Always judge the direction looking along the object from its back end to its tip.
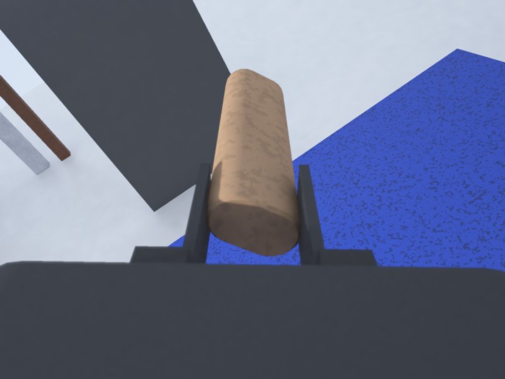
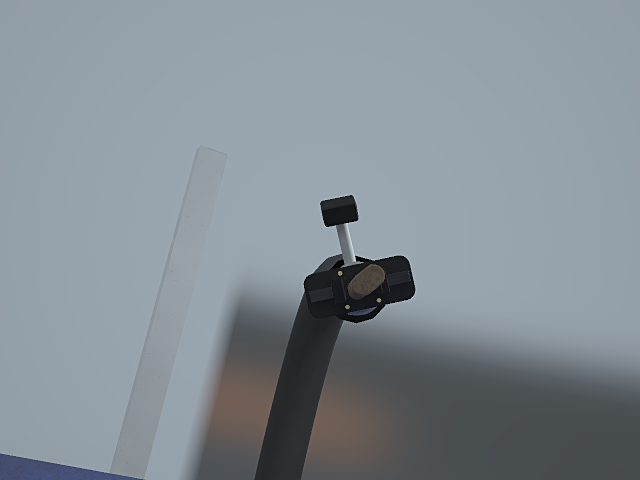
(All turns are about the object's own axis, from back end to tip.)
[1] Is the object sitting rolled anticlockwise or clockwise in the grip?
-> clockwise
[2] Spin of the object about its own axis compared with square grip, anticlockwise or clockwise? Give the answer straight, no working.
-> clockwise
